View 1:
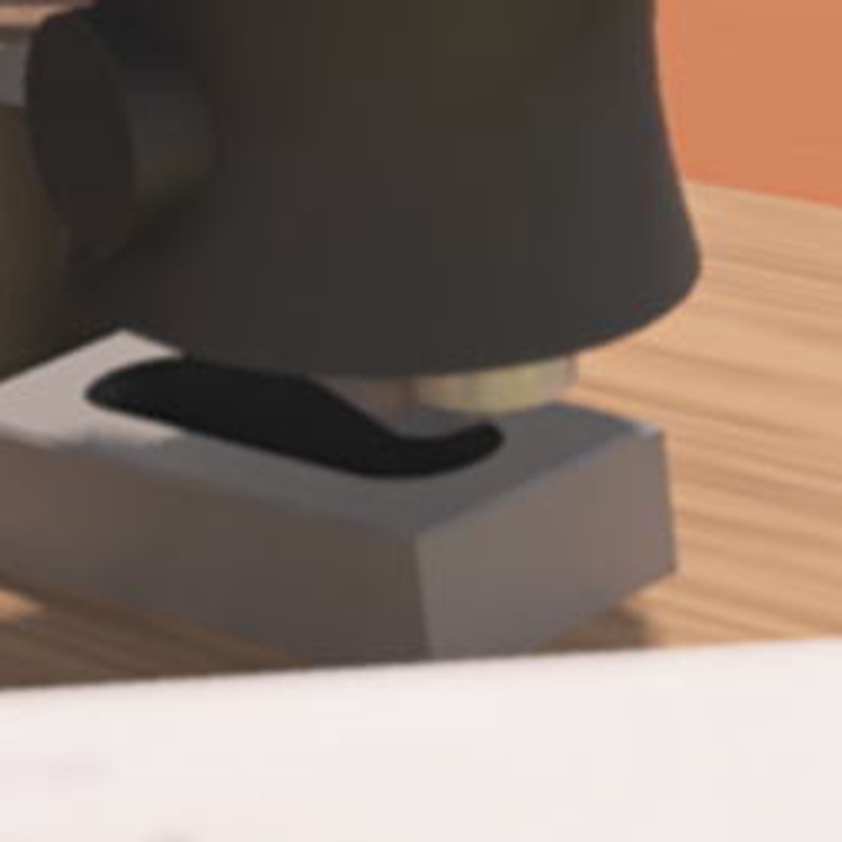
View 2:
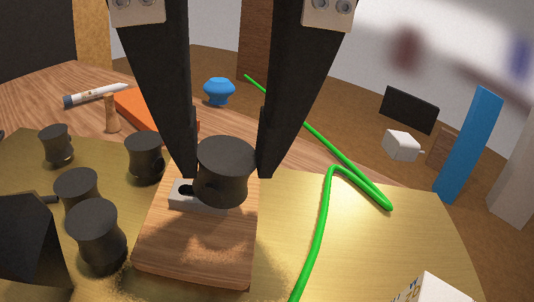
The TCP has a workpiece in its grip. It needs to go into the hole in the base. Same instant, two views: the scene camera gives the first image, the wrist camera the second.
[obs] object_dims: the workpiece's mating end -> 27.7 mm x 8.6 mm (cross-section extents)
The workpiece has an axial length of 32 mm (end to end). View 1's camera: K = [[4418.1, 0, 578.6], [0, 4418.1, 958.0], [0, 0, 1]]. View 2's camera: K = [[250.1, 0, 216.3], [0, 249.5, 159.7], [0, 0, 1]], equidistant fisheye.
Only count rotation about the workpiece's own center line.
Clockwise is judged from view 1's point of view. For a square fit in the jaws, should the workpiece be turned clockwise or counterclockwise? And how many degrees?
counterclockwise, 23°
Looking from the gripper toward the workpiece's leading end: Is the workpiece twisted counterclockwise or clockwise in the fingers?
clockwise
